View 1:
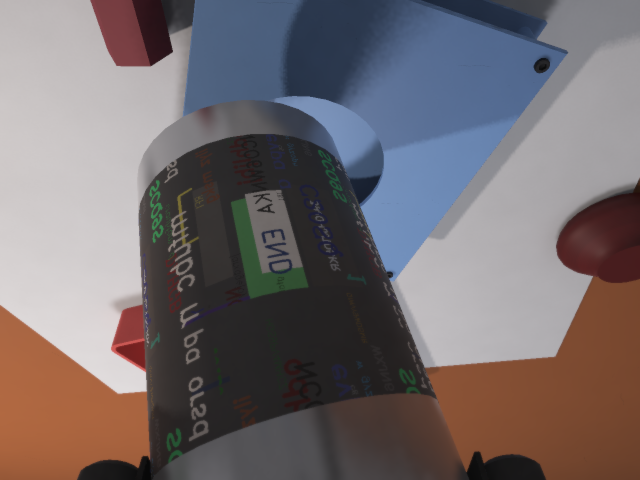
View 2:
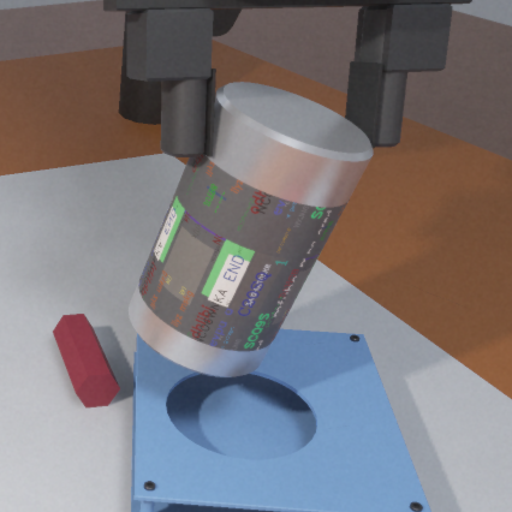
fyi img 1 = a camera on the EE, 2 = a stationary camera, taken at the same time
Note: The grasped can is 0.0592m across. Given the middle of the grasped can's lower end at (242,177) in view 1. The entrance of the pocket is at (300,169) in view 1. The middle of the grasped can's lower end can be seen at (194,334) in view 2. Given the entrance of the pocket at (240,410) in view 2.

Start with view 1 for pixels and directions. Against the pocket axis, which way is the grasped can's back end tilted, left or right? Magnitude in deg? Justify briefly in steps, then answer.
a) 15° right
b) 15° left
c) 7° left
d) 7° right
Leading end at (242,177)
50 mm back along its center line: (275,327)
If it were straight, that would be at (221,324)
The difference has a component of 54.0 px right
At about 4.27 px/mm, that's 54.0 / 4.27 = 12.6 mm
Its back end leans asin(12.6 / 50) = 15° that way, so its leading end points left
Final answer: a
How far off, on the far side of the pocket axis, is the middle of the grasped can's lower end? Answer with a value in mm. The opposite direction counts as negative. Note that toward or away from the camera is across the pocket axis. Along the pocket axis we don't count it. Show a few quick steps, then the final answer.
View 1: leading end at (242,177), pocket at (300,169)
View 2: leading end at (194,334), pocket at (240,410)
Let g be the gap along the axis, d the offset away from view 1's camera, and s the offset to the right in view 1
s ≈ -18.8 mm
In view 1 it looks 3.0 mm out along the axis: 0.66 g + 0.75 d + 0.06 s = 3.0
In view 2 it looks 27.5 mm out along the axis: 0.81 g - 0.55 d + 0.21 s = 27.5
Solving: g = 26.6 mm, d = -17.9 mm
Final answer: -17.9
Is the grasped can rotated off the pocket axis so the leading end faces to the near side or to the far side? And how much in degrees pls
3° to the near side
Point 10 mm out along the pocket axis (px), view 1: (299,188)
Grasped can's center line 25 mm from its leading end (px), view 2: (217,284)
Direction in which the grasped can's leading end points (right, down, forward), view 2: [-0.28, 0.78, 0.56]
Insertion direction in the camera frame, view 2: [-0.02, 0.83, 0.56]
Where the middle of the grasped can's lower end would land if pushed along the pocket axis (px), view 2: (187,386)
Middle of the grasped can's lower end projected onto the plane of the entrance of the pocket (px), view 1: (249,124)
